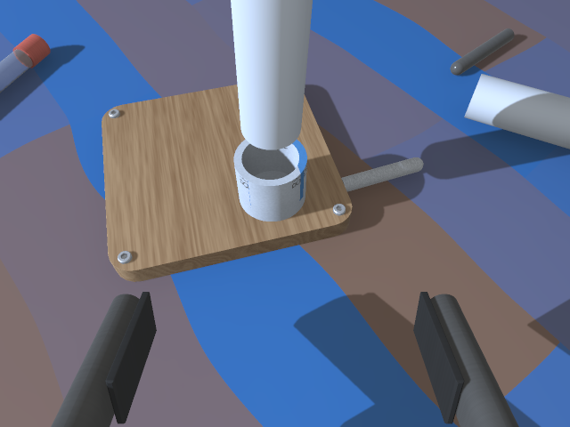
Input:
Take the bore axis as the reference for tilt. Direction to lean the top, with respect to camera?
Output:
Away from the camera.

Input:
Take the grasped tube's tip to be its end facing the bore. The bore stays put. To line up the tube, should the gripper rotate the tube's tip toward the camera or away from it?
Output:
Rotate the tip 5° toward the camera.

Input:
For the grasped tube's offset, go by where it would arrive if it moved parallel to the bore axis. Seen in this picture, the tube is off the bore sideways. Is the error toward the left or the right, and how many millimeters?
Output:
Toward the right, 0.6 mm

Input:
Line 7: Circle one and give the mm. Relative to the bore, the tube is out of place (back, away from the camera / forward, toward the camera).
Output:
Back, away from the camera, 2.3 mm

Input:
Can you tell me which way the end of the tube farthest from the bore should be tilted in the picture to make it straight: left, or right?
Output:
Left

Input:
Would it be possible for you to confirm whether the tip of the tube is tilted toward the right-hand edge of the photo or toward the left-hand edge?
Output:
It is tilted toward the left-hand edge.
